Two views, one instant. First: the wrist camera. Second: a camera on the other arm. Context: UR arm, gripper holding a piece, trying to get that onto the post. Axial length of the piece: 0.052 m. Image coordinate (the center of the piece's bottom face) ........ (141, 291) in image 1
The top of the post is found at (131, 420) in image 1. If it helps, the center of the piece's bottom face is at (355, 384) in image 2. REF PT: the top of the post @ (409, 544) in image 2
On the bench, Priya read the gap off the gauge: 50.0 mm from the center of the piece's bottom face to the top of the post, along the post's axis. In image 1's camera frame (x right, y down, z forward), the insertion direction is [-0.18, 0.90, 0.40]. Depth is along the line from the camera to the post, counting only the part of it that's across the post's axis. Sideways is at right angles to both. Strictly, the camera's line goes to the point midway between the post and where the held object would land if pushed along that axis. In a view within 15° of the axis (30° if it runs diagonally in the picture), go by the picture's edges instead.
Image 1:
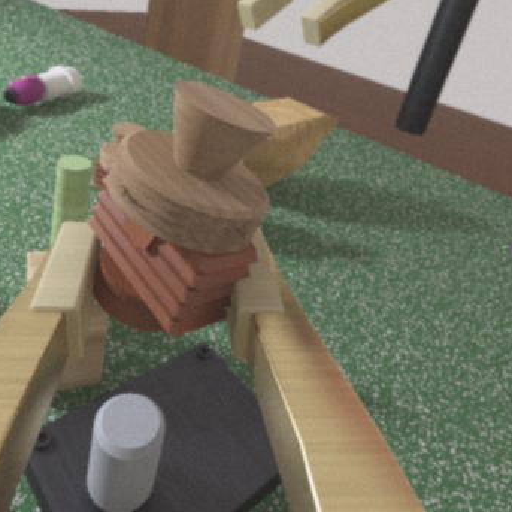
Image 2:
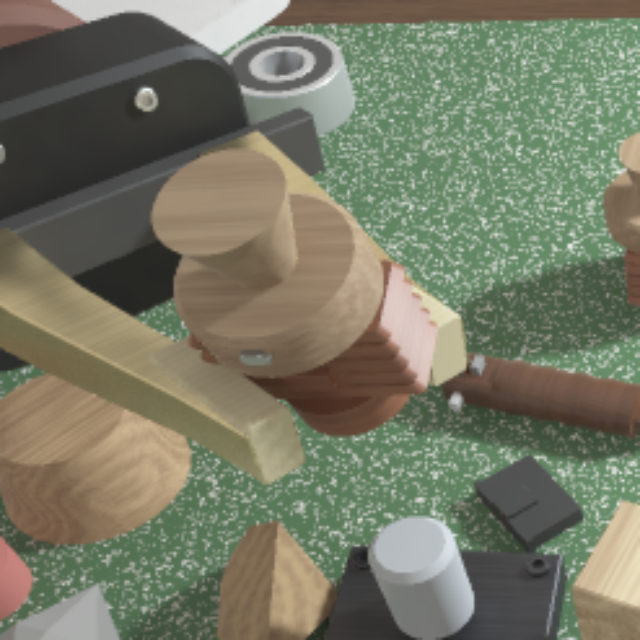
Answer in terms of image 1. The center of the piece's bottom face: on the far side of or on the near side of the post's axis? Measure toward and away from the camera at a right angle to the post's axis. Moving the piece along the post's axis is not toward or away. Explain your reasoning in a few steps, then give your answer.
Image 1: leading end at (141, 291), post at (131, 420)
Image 2: leading end at (355, 384), post at (409, 544)
Let g be the gap along the axis, d the offset away from image 1's camera, and s the offset to the right in image 1
s ≈ -2.9 mm
In image 1 it looks 27.5 mm out along the axis: 0.59 g + 0.81 d + 0.01 s = 27.5
In image 2 it looks 34.8 mm out along the axis: 0.64 g - 0.71 d - 0.28 s = 34.8
Solving: g = 50.2 mm, d = -2.6 mm
Final answer: near side
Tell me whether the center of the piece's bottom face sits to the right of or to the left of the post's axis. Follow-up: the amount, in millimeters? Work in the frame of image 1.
2.9 mm left
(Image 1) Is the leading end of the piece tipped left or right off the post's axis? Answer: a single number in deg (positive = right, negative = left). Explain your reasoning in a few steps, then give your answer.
Leading end at (141, 291)
50 mm back along its center line: (222, 113)
If it were straight, that would be at (172, 101)
The difference has a component of 51.0 px right
At about 4.82 px/mm, that's 51.0 / 4.82 = 10.6 mm
Its tail end leans asin(10.6 / 50) = 12° that way, so its leading end points left
Final answer: -12
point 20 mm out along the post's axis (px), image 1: (139, 371)
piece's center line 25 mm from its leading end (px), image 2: (297, 306)
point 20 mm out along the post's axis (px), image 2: (388, 491)
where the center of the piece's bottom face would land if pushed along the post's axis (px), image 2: (412, 532)
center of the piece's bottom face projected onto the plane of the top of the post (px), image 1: (119, 426)
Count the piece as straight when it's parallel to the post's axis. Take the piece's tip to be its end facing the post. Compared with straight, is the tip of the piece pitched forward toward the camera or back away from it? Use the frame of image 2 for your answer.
The tip is pitched back away from the camera.
